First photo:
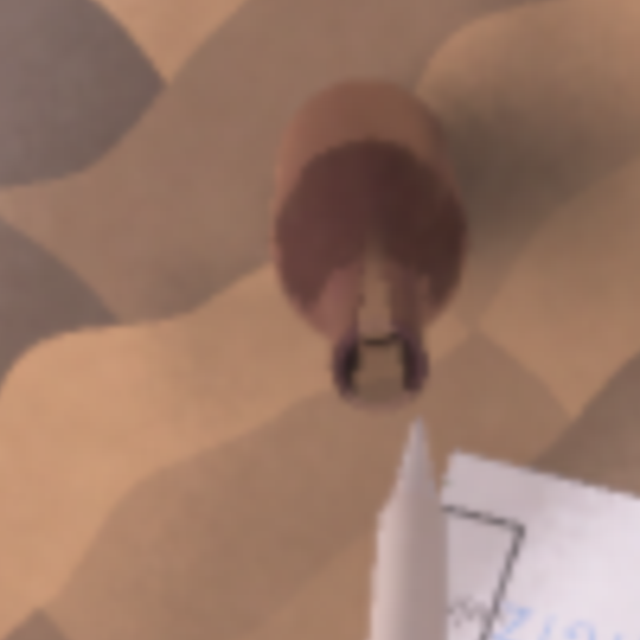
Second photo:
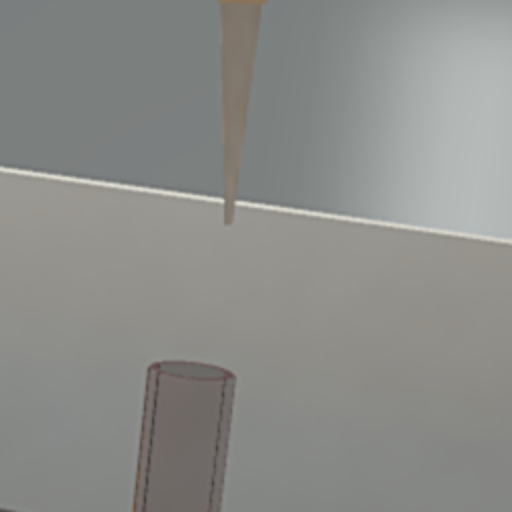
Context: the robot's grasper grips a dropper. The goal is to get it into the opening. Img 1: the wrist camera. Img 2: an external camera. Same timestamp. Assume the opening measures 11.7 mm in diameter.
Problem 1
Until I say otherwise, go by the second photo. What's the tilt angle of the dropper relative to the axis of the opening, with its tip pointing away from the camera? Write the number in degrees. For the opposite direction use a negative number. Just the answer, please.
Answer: -1.8
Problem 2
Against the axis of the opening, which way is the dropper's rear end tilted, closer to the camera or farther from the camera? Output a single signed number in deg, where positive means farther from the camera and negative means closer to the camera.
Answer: 1.8
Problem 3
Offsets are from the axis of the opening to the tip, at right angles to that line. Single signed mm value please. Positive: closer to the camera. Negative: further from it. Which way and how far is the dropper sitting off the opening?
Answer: 4
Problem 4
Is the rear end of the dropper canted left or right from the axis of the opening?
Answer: left
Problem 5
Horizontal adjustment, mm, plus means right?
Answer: -3 mm
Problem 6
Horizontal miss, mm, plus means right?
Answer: 3 mm
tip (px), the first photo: (418, 422)
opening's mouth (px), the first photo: (379, 367)
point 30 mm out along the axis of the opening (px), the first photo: (385, 433)
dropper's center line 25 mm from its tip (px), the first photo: (415, 490)
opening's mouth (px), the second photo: (192, 370)
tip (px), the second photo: (228, 224)
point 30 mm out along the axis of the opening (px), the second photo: (211, 196)
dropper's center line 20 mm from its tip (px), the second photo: (235, 102)
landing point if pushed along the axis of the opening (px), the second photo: (211, 376)
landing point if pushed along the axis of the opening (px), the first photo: (411, 366)
